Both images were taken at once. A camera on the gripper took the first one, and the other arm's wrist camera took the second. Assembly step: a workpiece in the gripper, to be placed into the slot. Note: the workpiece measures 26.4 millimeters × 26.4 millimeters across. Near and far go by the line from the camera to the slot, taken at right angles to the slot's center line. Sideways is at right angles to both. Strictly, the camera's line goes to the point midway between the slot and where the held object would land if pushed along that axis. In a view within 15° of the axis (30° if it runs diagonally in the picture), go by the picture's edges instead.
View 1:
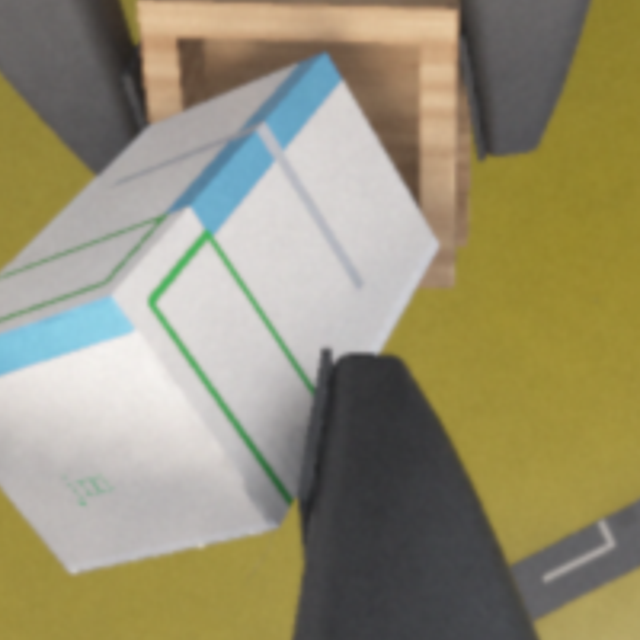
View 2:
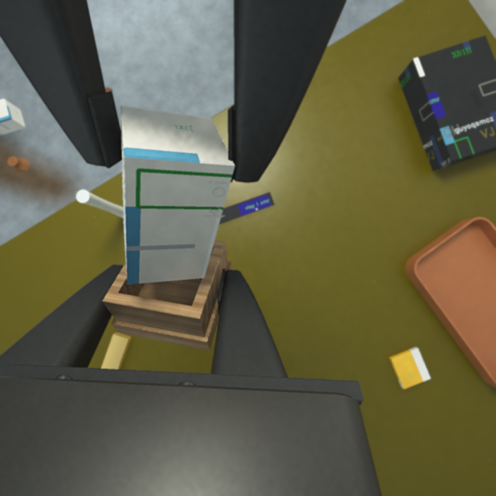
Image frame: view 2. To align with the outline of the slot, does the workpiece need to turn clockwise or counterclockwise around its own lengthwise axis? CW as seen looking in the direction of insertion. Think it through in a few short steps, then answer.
Across its leading end, its midline runs from (126, 255) to (196, 252)
Matched to the slot, that would run from (130, 243) to (195, 264)
So it's rolled about 29° counterclockwise
=> clockwise
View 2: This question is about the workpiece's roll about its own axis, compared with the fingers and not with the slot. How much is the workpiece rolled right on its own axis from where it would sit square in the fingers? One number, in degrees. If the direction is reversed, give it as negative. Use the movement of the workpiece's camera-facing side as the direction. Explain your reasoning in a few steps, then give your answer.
Across its leading end, its midline runs from (126, 255) to (196, 252)
Square in the fingers, that would run from (130, 242) to (195, 265)
So it's rolled about 30° right
=> 30
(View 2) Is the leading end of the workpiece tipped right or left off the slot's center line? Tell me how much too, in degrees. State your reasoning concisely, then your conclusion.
Leading end at (163, 254)
30 mm back along its center line: (169, 189)
If it were straight, that would be at (140, 189)
The difference has a component of 27.6 px right
At about 3.35 px/mm, that's 27.6 / 3.35 = 8.2 mm
Its tail end leans asin(8.2 / 30) = 16° that way, so its leading end points left
=> 16 degrees left
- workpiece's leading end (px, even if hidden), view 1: (295, 183)
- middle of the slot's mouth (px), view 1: (303, 153)
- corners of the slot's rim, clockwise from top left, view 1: (175, 36), (421, 43), (420, 260), (194, 254)
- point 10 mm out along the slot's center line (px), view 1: (291, 187)
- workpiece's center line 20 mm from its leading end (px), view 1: (222, 276)
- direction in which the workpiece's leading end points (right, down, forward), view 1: [0.28, -0.54, 0.80]
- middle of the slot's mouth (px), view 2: (168, 268)
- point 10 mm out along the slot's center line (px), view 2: (163, 252)
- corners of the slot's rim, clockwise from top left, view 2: (149, 237), (213, 247), (191, 306), (117, 293)
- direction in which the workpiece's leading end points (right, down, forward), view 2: [-0.27, 0.68, 0.68]
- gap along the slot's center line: 9.2 mm
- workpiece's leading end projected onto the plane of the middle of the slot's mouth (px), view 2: (168, 268)
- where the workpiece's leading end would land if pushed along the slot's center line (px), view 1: (305, 152)
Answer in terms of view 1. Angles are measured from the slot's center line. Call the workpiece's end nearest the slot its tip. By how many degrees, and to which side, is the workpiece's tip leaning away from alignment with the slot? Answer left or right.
12 degrees, right
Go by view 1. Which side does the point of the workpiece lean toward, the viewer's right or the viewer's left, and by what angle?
The viewer's right, 12°
